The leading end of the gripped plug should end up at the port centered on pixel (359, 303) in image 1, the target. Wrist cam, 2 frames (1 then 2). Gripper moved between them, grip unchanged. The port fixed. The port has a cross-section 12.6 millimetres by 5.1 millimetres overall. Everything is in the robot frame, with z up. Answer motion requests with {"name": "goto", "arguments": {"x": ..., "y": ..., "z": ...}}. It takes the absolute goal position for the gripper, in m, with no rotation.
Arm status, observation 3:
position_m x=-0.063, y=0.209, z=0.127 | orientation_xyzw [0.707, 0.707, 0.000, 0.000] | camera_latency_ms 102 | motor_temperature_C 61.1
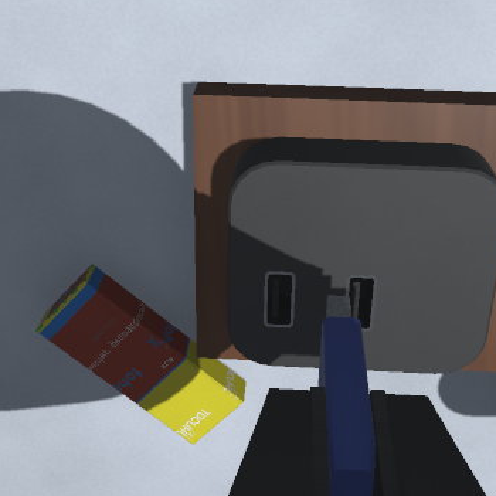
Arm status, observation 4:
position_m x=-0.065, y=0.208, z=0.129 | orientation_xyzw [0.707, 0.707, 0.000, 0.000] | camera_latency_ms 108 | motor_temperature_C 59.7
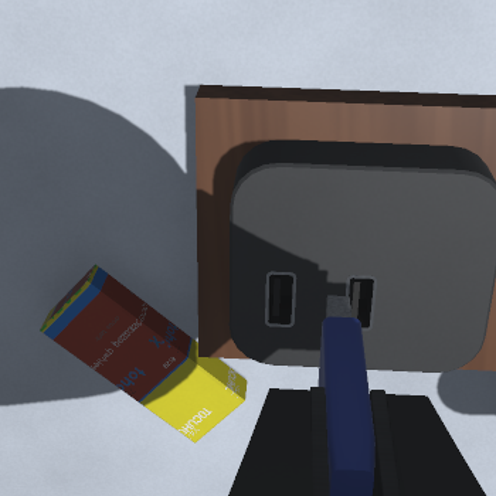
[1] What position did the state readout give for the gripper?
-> x=-0.065, y=0.208, z=0.129
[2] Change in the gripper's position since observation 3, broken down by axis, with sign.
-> x=-0.002, y=-0.001, z=0.002
